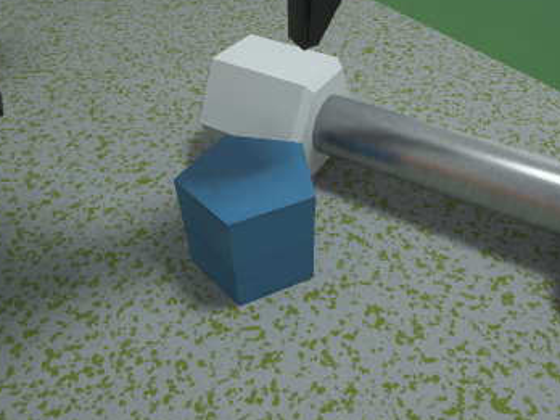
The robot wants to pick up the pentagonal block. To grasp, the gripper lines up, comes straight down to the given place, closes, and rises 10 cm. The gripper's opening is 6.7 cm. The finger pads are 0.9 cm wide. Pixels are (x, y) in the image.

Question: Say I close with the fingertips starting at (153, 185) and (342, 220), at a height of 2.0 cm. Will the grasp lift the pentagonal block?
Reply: Yes
